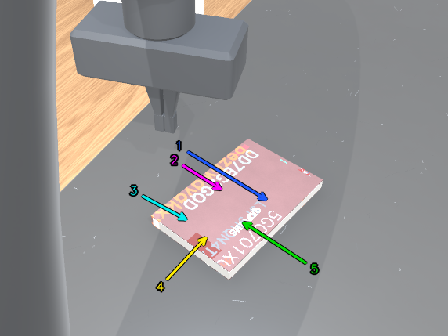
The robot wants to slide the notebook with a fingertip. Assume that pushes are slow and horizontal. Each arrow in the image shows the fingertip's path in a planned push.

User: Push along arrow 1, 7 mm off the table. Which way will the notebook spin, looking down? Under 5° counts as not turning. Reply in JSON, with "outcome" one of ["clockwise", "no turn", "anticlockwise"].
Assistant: {"outcome": "clockwise"}
